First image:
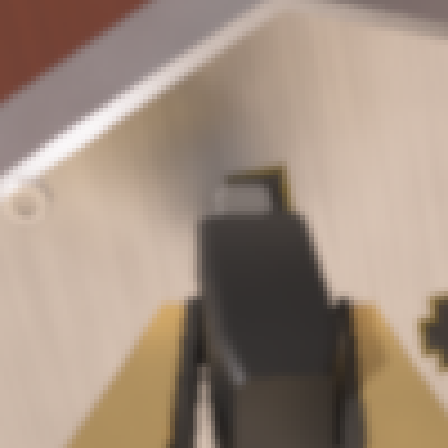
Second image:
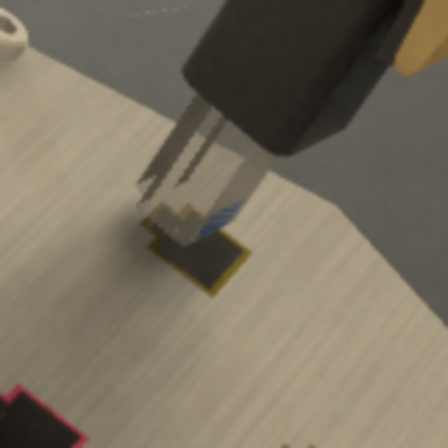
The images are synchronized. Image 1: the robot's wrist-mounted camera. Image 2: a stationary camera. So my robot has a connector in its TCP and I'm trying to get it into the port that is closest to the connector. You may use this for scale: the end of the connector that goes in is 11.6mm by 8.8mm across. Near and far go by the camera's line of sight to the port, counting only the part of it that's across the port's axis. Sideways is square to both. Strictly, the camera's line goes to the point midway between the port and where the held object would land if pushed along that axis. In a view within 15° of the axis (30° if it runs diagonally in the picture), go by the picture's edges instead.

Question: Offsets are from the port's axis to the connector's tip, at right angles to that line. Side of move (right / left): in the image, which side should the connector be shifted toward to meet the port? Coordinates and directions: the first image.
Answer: Right

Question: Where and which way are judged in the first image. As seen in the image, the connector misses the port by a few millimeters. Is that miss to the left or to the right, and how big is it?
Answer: To the left, 3.4 mm

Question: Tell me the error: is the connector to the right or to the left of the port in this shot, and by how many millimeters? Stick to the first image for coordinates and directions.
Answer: To the left, 3.4 millimeters

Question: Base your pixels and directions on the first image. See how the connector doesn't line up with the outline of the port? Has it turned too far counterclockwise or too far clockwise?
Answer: clockwise

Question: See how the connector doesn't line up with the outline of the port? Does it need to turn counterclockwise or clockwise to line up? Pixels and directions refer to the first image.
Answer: counterclockwise

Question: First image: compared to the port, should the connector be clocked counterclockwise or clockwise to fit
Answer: counterclockwise

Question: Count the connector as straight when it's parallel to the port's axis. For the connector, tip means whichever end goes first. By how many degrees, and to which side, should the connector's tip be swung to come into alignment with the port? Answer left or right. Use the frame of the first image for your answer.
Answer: 2 degrees, left

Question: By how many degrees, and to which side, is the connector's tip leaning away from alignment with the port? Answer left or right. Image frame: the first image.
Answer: 2 degrees, right

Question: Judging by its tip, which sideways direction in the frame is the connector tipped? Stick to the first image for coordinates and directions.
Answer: Right
